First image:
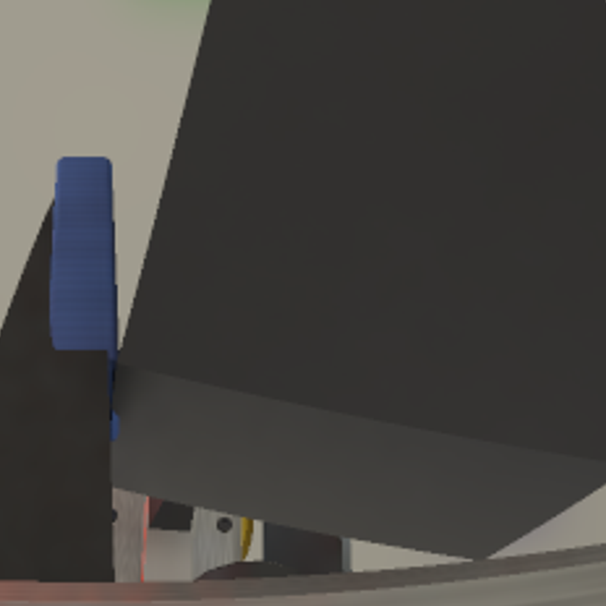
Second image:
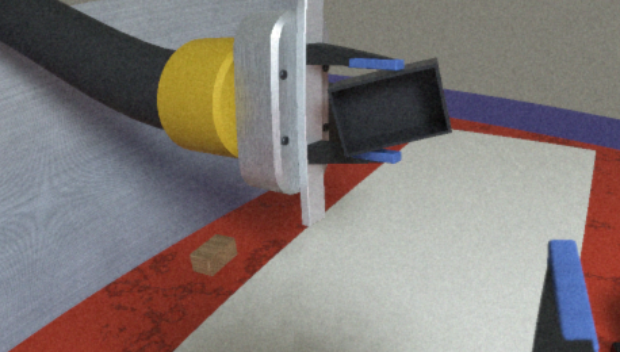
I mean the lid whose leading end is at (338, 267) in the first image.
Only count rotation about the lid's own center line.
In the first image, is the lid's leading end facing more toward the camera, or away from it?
away

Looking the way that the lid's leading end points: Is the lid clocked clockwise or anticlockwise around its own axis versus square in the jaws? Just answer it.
clockwise

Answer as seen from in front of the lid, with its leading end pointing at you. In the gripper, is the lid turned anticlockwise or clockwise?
anticlockwise
